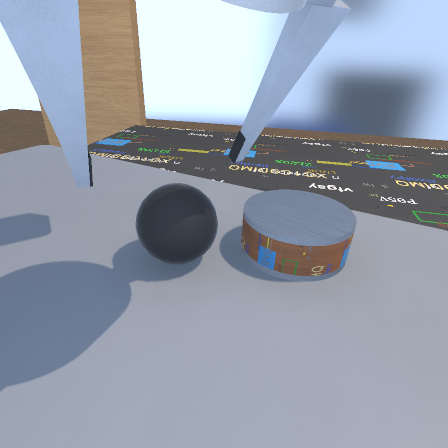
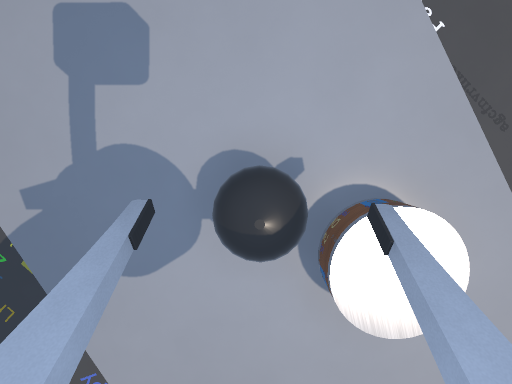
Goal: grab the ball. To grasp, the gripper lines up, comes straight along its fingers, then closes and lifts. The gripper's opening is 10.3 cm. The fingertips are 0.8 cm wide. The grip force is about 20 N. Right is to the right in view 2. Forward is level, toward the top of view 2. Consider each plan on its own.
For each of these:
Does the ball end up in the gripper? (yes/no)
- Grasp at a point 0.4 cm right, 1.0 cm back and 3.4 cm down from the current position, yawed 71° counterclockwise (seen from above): yes
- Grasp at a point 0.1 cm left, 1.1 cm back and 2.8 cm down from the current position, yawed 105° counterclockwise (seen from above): yes
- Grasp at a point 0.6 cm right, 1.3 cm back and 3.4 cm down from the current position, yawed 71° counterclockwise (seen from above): yes
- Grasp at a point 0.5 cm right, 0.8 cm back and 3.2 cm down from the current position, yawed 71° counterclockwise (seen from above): yes
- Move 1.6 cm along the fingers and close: no
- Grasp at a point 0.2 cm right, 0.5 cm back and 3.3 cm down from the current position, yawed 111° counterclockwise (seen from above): yes
